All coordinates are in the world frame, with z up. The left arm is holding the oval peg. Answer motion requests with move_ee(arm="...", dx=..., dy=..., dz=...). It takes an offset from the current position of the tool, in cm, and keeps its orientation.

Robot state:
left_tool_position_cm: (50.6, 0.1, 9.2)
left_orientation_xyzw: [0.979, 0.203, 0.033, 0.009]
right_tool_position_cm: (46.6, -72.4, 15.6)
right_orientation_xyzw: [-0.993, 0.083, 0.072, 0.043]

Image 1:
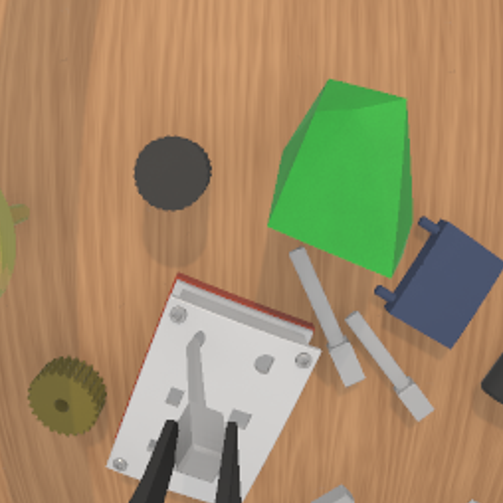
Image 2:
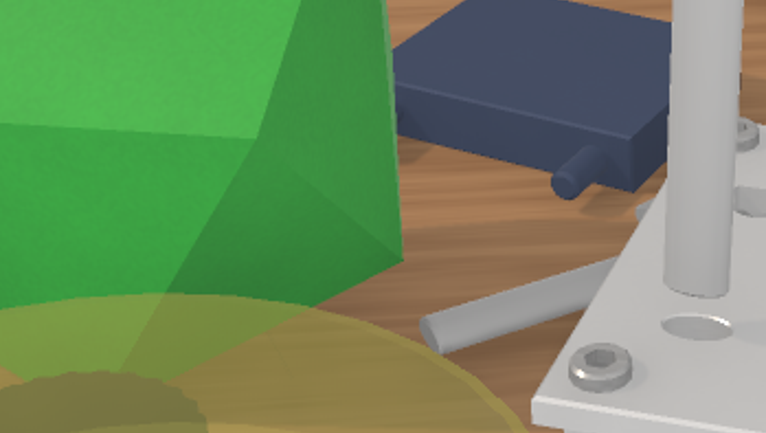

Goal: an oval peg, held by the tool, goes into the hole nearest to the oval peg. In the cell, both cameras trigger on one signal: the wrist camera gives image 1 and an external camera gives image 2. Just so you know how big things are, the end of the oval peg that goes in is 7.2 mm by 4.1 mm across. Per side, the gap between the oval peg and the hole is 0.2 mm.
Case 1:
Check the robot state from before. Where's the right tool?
(46.6, -72.4, 15.6)
